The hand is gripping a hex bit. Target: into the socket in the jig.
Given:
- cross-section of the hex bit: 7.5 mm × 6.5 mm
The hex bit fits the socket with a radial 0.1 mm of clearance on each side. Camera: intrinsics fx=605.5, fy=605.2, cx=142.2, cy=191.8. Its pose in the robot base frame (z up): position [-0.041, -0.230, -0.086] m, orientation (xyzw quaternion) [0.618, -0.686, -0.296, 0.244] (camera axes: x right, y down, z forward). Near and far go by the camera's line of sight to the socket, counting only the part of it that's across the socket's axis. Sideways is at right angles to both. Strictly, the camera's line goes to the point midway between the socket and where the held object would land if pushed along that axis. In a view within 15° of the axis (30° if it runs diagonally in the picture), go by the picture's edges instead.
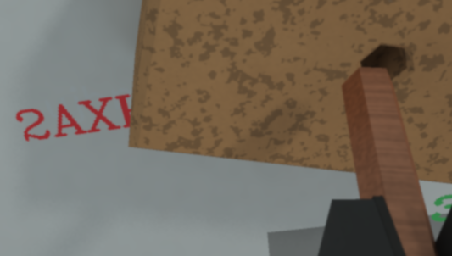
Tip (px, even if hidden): (367, 84)
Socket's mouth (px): (385, 67)
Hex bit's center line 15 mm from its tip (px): (381, 151)
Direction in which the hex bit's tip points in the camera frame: [0.13, -0.70, 0.70]
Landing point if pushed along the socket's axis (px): (355, 55)
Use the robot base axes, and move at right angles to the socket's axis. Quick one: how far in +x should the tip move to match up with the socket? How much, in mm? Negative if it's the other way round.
-2.7
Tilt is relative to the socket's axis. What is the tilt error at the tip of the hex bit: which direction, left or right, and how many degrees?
Right, 5°
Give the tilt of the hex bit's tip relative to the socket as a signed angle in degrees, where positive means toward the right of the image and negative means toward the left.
+5°
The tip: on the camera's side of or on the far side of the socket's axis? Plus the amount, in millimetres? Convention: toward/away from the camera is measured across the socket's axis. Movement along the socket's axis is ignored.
4.6 mm to the camera's side
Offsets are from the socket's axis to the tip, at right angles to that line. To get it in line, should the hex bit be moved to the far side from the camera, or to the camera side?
To the far side from the camera, 4.6 mm.
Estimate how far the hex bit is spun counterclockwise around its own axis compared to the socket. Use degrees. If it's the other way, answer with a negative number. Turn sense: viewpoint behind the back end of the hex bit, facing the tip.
9
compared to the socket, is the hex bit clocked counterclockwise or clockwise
counterclockwise
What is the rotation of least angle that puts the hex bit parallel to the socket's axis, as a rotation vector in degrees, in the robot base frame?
[6, -1, 0]
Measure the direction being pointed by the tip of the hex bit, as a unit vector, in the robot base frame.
[-0.01, -0.10, -0.99]
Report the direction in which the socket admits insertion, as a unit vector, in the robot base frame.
[0.00, 0.00, -1.00]
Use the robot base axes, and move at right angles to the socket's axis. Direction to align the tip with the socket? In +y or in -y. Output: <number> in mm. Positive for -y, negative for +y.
4.9
